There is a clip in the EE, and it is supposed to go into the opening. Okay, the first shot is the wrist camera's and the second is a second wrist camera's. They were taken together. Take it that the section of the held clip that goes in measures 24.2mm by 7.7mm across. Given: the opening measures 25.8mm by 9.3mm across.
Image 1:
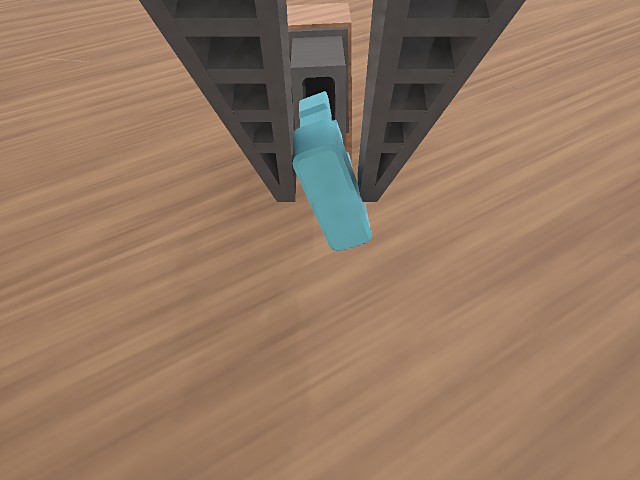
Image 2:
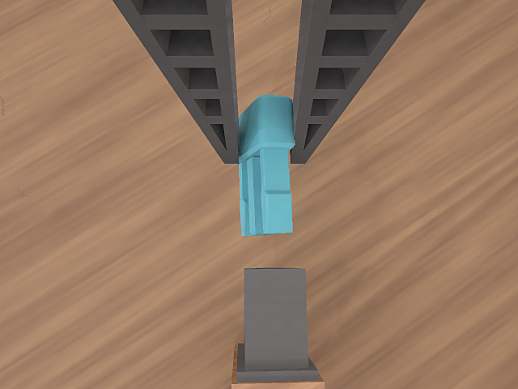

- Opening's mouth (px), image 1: (320, 119)
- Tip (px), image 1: (325, 130)
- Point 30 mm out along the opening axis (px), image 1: (321, 174)
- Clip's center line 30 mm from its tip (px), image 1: (332, 187)
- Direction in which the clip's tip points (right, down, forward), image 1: [-0.04, -0.61, 0.79]
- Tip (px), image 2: (265, 234)
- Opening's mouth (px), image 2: (270, 268)
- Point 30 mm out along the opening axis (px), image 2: (269, 166)
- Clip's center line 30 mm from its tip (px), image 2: (260, 133)
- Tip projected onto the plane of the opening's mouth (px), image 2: (265, 268)
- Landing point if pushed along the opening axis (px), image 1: (325, 115)
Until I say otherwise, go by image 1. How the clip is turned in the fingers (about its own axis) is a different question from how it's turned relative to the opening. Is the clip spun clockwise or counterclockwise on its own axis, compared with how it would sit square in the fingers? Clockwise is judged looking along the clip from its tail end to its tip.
Counterclockwise
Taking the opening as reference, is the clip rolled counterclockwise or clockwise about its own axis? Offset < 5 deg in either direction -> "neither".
Counterclockwise
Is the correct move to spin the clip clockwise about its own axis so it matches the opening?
Yes
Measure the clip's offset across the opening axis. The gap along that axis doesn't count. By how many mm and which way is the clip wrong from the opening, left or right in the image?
1.5 mm right
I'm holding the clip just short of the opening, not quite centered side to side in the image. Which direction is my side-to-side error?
Rightward.
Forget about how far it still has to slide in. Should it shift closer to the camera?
No
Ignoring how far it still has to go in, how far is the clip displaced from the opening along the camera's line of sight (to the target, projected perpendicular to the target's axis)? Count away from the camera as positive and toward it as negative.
-1.3 mm
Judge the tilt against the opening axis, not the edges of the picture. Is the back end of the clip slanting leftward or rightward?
It slants rightward.
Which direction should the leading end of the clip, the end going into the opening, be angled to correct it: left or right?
right
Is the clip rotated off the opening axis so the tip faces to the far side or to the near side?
Far side
